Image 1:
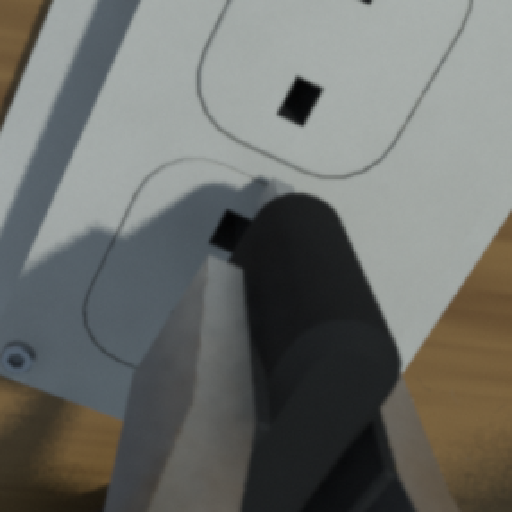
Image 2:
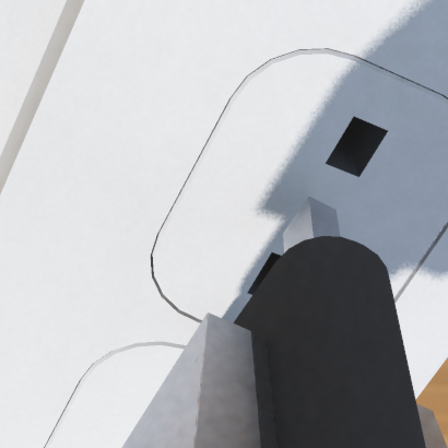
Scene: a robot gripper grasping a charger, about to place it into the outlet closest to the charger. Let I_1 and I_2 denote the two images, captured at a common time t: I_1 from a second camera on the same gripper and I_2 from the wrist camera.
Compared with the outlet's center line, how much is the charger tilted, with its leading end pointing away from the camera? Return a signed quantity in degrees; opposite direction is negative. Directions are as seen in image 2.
2.8

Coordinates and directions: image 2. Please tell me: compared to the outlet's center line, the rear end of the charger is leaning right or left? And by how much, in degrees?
4.5 degrees left

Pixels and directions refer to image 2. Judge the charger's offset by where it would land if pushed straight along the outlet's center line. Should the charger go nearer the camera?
Yes

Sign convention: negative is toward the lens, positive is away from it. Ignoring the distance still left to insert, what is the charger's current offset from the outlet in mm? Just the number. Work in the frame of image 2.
7

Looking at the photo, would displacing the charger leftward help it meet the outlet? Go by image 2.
No

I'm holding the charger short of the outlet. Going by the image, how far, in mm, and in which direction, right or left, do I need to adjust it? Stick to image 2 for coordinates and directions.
8 mm, right

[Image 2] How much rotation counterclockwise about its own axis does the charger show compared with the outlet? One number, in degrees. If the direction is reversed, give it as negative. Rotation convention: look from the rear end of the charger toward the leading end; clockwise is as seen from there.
-3.1

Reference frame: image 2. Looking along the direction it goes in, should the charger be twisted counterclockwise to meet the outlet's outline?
Yes.
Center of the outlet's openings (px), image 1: (203, 282)
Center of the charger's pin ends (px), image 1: (240, 248)
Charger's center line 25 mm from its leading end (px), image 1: (256, 334)
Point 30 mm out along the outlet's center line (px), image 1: (194, 387)
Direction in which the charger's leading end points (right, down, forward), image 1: [-0.12, -0.41, 0.90]
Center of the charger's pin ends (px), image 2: (265, 282)
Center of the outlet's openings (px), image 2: (314, 215)
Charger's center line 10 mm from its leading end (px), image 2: (267, 329)
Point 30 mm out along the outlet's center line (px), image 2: (356, 370)
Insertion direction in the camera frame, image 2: [-0.12, -0.55, 0.83]
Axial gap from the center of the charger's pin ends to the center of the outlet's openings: 3 mm
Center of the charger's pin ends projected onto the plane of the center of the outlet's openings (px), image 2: (263, 268)
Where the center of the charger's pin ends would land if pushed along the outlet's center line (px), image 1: (240, 241)
